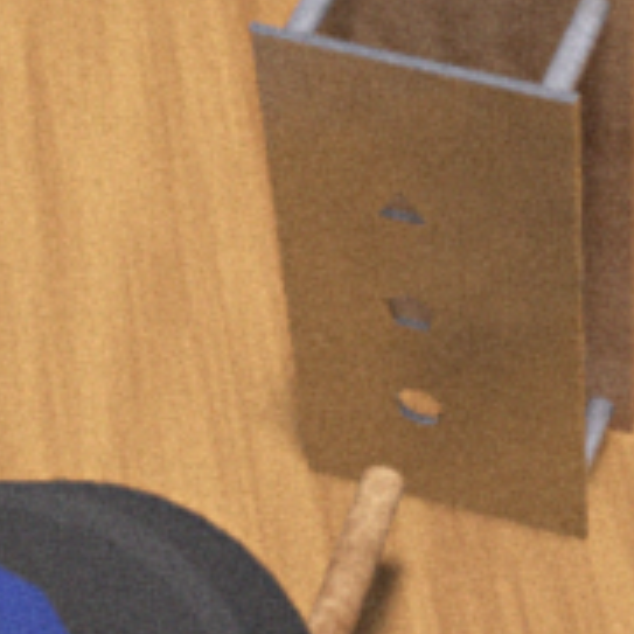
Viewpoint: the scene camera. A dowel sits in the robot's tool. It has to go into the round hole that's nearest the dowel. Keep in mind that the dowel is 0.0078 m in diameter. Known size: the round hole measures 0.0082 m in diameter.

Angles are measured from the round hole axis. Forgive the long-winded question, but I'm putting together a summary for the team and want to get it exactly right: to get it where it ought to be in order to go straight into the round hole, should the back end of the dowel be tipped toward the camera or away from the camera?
Away

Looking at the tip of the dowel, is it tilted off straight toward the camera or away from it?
Away

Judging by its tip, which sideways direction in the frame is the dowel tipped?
Left

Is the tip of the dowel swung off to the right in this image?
No.
